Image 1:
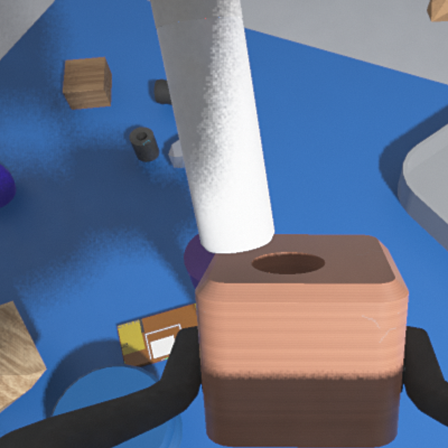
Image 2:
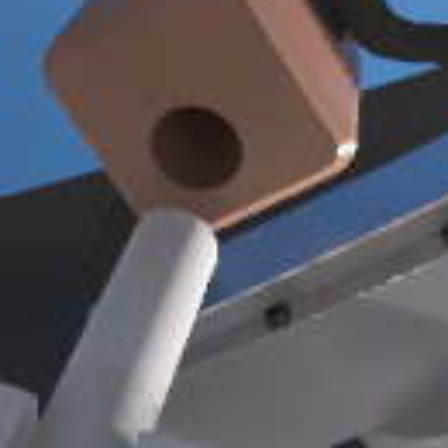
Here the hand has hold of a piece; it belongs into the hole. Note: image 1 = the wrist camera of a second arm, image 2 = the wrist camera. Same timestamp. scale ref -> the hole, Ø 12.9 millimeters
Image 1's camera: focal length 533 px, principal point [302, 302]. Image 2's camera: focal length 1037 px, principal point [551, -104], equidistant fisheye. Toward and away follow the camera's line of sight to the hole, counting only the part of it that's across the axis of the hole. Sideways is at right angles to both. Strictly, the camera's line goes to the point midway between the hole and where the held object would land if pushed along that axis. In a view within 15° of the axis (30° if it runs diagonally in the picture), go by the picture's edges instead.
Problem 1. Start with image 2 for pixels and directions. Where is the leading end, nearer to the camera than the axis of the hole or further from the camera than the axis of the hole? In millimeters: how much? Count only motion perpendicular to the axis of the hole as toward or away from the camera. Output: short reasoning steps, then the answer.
Image 2: leading end at [178, 239], hole at [195, 149]
Image 1: leading end at [238, 242], hole at [288, 262]
Let g be the gap along the axis, d the offset away from image 2's camera, and s the offset to the right in image 2
s ≈ 1.8 mm
In image 2 it looks 12.4 mm out along the axis: 0.5 g + 0.86 d - 0.01 s = 12.4
In image 1 it looks 3.2 mm out along the axis: 0.95 g - 0.18 d - 0.24 s = 3.2
Solving: g = 5.9 mm, d = 11.0 mm
Answer: 11.0 mm further

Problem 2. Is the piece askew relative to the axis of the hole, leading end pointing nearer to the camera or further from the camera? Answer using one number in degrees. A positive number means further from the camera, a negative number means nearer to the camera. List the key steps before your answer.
If it were straight, the piece would be seen about 35° from end-on
It's seen about 42° from end-on
Its back end leans 42 - 35 = 7° further from the camera, so its leading end points nearer to the camera
Answer: -7
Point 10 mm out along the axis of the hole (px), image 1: [287, 205]
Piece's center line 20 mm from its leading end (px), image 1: [214, 107]
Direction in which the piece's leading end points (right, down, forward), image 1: [0.13, 0.91, 0.38]
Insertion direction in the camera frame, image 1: [0.00, 0.93, 0.37]
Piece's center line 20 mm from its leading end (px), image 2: [135, 337]
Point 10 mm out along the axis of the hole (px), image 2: [182, 185]
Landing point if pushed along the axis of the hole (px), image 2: [185, 216]
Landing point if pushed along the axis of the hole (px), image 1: [240, 277]

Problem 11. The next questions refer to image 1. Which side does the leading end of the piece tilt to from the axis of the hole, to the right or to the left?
Right

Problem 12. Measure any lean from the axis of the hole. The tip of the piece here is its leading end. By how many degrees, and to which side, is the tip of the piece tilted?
7° to the right

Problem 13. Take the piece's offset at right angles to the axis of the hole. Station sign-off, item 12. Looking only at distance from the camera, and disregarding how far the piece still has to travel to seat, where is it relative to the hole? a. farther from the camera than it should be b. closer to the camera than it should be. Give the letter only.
b
